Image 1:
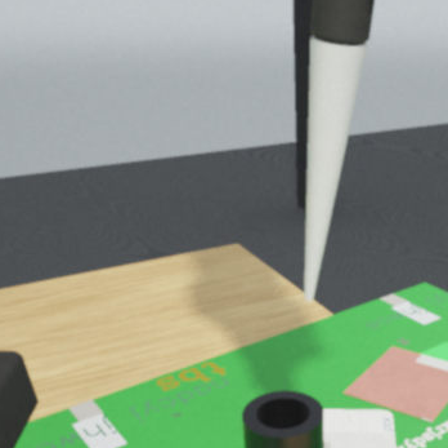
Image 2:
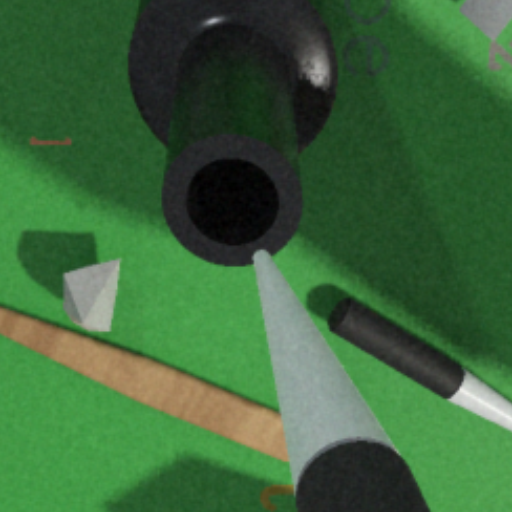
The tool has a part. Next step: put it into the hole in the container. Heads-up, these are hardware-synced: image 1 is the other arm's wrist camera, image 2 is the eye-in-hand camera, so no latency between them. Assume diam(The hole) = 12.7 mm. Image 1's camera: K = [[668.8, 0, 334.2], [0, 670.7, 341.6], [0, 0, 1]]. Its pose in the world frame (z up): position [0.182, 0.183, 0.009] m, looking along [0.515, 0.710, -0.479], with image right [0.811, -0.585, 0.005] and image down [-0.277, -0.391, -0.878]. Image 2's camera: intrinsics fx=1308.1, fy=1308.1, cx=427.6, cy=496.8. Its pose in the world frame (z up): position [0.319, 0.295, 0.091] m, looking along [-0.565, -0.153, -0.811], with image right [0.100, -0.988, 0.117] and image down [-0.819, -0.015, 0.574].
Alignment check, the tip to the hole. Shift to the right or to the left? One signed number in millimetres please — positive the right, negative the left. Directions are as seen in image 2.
-3.5
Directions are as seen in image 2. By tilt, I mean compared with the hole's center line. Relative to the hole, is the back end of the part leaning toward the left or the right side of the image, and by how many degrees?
Toward the right side, 8 degrees
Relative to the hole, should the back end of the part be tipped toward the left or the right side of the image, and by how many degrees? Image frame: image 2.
Toward the left side, 8 degrees
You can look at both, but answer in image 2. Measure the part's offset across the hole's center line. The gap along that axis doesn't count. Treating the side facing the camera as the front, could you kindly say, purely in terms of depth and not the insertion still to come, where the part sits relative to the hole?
In front of it
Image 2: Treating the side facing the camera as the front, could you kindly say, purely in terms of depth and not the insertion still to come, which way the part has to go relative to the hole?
Toward the back
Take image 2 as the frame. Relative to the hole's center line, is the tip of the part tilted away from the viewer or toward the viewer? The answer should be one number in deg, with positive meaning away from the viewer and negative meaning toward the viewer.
3
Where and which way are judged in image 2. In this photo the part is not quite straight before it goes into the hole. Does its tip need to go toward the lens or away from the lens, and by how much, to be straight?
Toward the lens, 3°
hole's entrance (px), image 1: (283, 412)
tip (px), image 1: (308, 298)
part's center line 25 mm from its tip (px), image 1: (321, 186)
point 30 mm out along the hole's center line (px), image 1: (278, 296)
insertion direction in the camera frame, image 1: [-0.01, 0.88, 0.48]
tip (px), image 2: (261, 258)
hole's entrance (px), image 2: (232, 202)
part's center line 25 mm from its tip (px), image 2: (298, 352)
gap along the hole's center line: 29.3 mm
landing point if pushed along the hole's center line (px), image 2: (258, 165)
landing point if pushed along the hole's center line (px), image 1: (310, 412)
